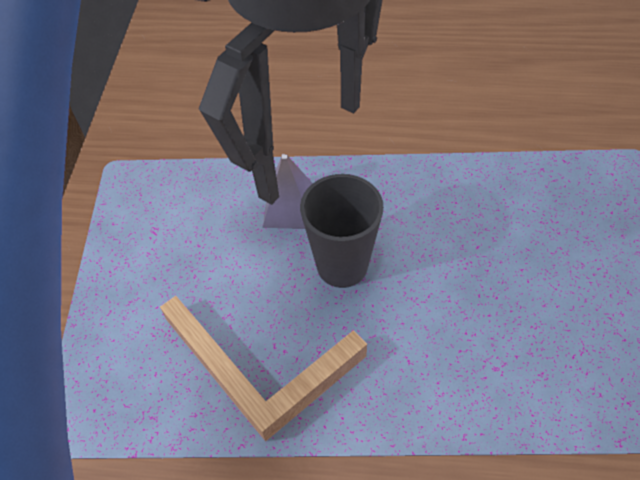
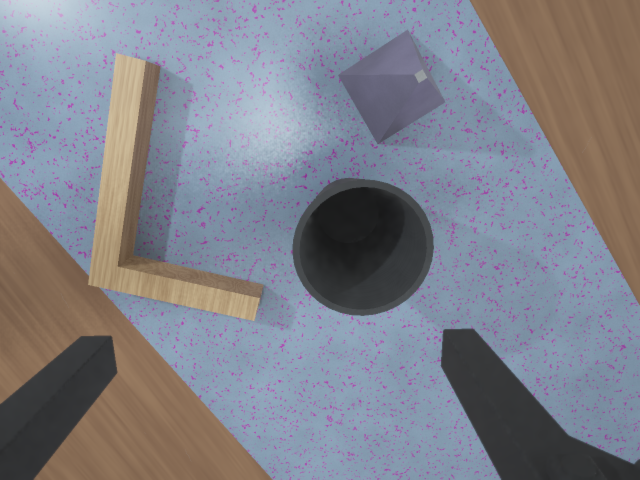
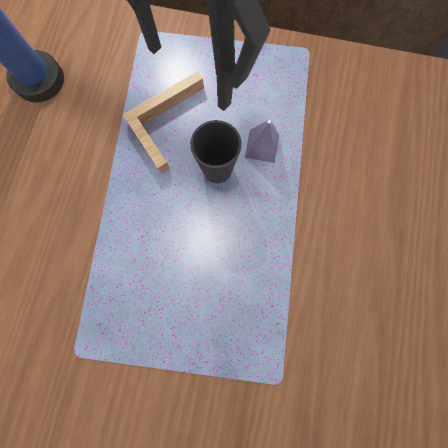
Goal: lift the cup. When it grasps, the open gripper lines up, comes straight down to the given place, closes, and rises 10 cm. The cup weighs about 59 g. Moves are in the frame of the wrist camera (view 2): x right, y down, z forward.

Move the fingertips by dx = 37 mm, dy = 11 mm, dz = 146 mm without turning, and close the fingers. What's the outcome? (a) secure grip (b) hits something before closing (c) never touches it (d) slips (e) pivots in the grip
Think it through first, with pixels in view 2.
Open fingertips: (289, 309) and (435, 306)
Their height above the table: 58 mm
Way in: clear.
Between the pads: nothing. They close 6 mm to the side of it.
Answer: c
